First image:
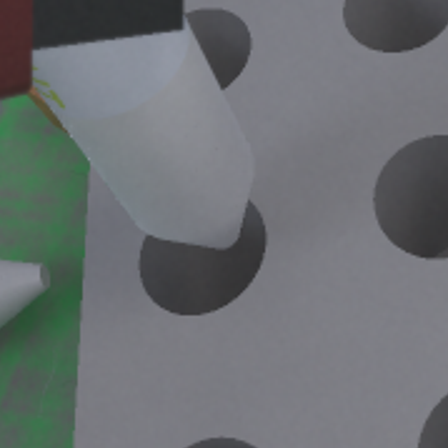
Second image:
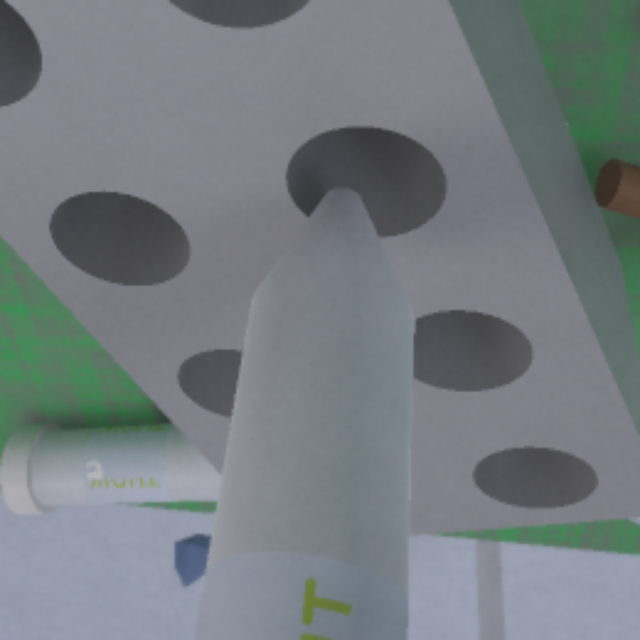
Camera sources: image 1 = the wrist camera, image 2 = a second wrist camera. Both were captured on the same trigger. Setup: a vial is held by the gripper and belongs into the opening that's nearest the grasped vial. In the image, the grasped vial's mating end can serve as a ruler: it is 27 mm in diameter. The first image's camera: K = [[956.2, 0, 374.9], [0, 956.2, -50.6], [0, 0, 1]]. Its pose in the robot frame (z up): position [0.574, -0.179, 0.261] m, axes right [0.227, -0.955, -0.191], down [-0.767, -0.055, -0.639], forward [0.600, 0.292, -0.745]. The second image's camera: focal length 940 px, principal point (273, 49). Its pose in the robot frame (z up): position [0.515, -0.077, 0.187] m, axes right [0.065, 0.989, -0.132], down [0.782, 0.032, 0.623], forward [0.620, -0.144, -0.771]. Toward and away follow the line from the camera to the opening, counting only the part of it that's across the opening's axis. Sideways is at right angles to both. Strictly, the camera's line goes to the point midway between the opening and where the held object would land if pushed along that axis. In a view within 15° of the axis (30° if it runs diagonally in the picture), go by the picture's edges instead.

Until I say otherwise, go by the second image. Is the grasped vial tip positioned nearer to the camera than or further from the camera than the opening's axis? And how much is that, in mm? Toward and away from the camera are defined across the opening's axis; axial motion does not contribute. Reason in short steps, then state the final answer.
The second image: tip at (343, 199), opening at (365, 185)
The first image: tip at (224, 234), opening at (202, 249)
Let g be the gap along the axis, d the offset away from the second image's camera, and s the offset to the right in the second image
s ≈ -3.8 mm
In the second image it looks 3.0 mm out along the axis: 0.73 g + 0.68 d + 0.01 s = 3.0
In the first image it looks 5.5 mm across the axis (right is positive): 0.85 d - 0.52 s = 5.5
Solving: g = 0.3 mm, d = 4.1 mm
Answer: further, 4.1 mm
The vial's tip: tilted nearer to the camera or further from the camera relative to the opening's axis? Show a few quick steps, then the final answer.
Tip at (343, 199)
50 mm back along its center line: (317, 469)
If it were straight, that would be at (316, 459)
The difference has a component of 10.0 px further from the camera
At about 3.46 px/mm, that's 10.0 / 3.46 = 2.9 mm
Its back end leans asin(2.9 / 50) = 3° that way, so its tip points nearer to the camera
Answer: nearer
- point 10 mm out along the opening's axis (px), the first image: (187, 230)
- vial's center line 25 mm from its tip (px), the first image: (189, 176)
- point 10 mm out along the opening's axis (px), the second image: (362, 227)
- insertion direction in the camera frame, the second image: [0.13, -0.62, 0.77]
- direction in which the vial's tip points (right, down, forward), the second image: [0.13, -0.67, 0.73]
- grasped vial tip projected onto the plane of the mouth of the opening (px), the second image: (343, 198)
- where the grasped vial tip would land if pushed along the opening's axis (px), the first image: (225, 235)
